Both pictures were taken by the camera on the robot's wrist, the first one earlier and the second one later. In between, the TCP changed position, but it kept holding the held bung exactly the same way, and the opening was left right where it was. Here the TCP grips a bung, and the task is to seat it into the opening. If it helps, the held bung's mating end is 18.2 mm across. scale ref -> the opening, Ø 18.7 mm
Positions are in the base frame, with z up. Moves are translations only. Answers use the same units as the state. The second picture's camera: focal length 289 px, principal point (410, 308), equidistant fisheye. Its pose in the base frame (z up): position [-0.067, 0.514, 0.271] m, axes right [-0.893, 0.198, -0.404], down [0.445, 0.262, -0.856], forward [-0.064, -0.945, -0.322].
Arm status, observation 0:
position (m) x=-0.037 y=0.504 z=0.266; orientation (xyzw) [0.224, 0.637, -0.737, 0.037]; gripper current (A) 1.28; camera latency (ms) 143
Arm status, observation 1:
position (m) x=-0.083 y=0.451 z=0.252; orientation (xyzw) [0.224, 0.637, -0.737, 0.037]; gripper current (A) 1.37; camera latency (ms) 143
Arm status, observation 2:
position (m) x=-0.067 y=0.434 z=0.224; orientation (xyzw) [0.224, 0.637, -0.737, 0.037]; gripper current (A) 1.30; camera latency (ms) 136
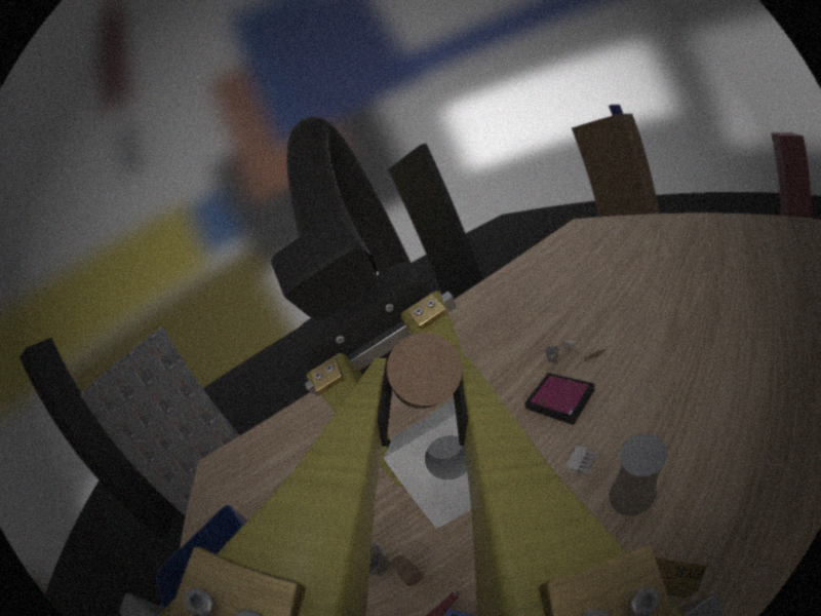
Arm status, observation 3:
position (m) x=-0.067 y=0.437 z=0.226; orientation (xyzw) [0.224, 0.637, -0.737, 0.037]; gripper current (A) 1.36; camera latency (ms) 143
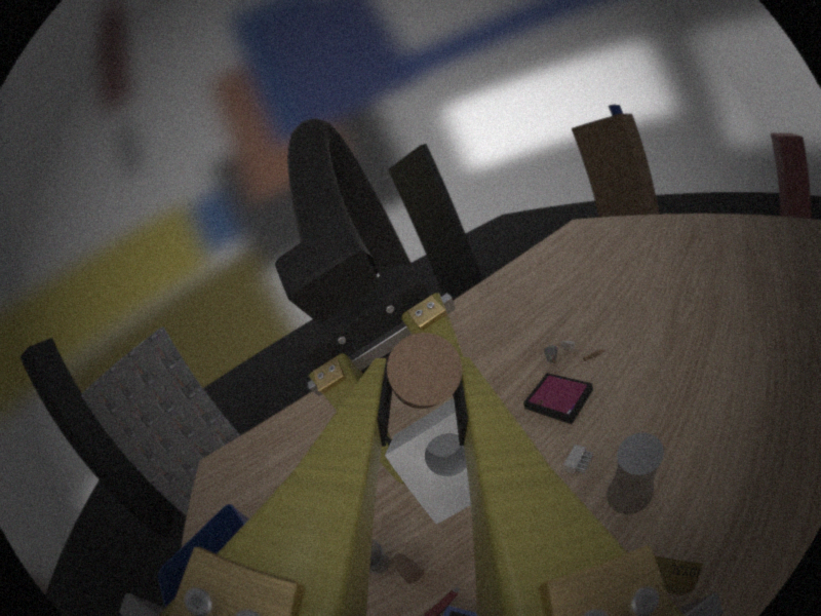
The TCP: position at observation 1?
x=-0.083 y=0.451 z=0.252

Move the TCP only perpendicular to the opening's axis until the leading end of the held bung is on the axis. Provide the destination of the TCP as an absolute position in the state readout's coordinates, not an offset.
x=-0.065 y=0.453 z=0.199

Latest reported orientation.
[0.224, 0.637, -0.737, 0.037]
